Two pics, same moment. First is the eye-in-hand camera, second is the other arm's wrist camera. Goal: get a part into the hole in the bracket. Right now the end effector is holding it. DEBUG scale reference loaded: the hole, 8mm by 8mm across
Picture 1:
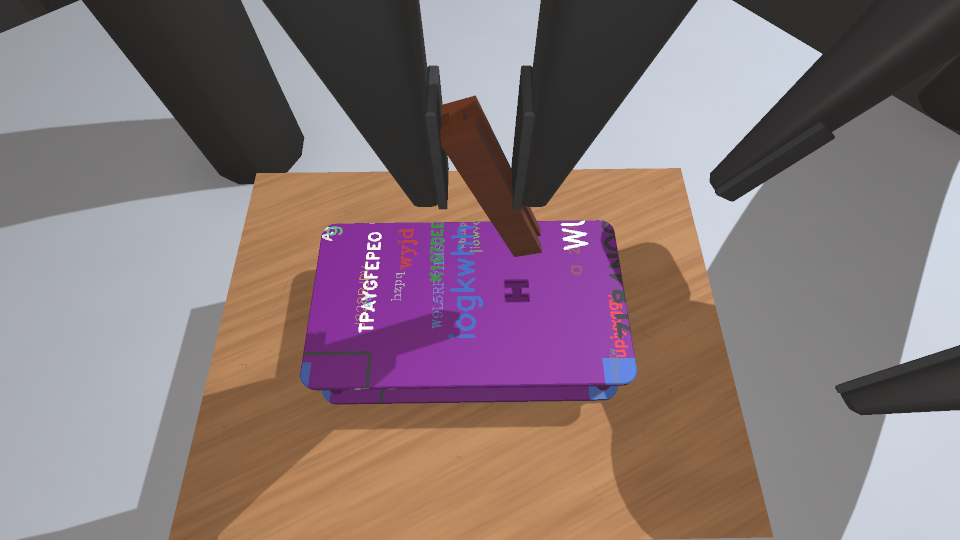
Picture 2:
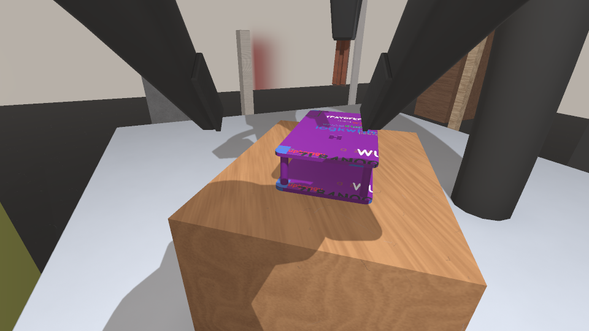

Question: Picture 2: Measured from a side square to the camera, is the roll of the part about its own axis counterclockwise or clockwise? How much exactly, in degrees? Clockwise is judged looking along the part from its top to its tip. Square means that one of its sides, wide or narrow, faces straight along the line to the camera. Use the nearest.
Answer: Hard to tell from this view: probably between 24 deg clockwise and 14 deg counterclockwise. I'd look again from closer, or from another side.
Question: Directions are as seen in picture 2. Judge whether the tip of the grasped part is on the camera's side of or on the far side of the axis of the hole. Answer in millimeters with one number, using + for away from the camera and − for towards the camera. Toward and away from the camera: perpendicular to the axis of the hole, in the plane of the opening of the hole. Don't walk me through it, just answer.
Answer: -0.5
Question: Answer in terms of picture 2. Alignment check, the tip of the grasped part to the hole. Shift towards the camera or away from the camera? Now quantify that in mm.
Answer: 0.5 mm away
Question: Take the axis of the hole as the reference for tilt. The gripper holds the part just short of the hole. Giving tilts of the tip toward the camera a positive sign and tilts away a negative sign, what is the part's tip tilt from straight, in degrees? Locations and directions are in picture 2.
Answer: +20°
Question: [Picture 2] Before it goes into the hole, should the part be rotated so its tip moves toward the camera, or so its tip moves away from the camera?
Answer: It should be rotated so its tip moves away from the camera.
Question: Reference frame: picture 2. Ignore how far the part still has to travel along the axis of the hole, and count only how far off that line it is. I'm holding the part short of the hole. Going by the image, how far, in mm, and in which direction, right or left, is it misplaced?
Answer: 0.8 mm, left
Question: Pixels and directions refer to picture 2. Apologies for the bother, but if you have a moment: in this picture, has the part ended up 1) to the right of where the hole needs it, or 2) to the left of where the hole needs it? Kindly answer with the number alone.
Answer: 2
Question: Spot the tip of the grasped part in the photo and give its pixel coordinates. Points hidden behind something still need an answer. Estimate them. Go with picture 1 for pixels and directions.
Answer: (527, 242)
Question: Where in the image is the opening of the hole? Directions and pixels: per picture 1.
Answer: (516, 290)
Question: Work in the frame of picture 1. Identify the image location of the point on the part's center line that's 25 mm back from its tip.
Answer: (499, 194)
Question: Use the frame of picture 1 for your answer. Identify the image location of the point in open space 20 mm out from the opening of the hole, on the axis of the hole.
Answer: (521, 264)
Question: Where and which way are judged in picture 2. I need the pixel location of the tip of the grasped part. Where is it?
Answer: (338, 85)
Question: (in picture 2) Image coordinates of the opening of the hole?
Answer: (335, 137)
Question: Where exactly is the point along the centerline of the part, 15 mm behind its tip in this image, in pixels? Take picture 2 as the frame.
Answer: (341, 60)
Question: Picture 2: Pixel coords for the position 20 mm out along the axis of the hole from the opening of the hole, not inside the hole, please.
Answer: (338, 108)
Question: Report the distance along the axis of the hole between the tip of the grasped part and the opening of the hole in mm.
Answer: 34.6 mm
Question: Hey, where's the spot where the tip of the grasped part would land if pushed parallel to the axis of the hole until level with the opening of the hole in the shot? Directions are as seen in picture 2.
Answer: (334, 137)
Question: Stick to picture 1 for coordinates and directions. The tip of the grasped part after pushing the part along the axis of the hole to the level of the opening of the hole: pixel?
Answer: (518, 292)
